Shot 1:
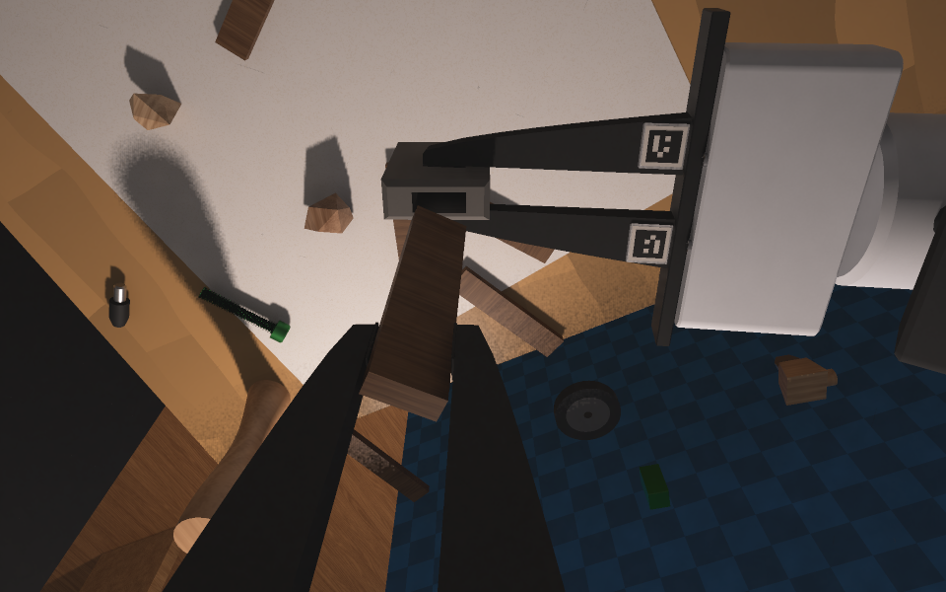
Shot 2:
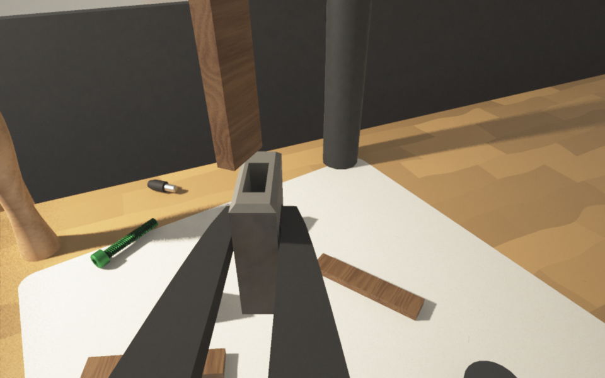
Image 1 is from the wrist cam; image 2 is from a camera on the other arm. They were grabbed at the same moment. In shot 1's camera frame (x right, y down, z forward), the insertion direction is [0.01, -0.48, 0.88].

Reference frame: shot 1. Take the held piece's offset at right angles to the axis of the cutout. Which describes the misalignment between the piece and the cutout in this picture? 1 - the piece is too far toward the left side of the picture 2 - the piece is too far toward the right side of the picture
2

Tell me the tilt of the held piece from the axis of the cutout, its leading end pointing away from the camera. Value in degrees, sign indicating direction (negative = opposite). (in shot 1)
-2

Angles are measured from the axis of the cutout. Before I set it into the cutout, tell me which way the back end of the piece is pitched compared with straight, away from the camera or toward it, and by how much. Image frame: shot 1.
Away from the camera by 2°

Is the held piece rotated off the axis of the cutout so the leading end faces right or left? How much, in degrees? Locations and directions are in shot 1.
right, 1°

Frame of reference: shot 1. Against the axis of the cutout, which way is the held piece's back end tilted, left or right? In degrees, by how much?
left, 1°

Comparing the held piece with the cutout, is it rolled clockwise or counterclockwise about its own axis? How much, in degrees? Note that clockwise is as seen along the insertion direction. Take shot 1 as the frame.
clockwise, 24°

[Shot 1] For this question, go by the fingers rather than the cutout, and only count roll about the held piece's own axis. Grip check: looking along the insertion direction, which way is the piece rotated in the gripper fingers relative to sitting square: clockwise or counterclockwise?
Clockwise

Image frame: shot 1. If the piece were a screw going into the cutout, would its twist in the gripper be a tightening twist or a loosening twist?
It would be a tightening twist of 24 degrees.

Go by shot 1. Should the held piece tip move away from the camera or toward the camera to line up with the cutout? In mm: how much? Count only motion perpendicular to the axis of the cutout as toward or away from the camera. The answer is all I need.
toward, 4.9 mm

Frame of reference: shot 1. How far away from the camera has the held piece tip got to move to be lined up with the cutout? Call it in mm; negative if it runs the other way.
-4.9
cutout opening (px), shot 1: (439, 202)
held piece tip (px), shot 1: (438, 223)
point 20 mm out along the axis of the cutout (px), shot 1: (435, 222)
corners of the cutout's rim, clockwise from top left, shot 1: (411, 192), (465, 192), (466, 213), (412, 212)
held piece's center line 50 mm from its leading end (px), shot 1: (425, 291)
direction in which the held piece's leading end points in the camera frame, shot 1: [0.03, -0.51, 0.86]
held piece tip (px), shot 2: (240, 156)
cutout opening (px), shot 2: (256, 176)
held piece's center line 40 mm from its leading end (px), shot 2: (225, 42)
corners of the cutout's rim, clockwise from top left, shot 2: (248, 162), (269, 162), (265, 192), (242, 192)
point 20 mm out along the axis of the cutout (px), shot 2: (252, 128)
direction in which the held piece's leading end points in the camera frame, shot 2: [0.03, 0.83, 0.55]
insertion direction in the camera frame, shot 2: [0.00, 0.82, 0.57]
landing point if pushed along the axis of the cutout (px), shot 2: (243, 177)
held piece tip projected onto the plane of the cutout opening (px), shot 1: (440, 215)

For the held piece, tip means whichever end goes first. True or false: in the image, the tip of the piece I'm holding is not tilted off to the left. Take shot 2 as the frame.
True

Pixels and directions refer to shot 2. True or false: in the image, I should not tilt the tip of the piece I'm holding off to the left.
False
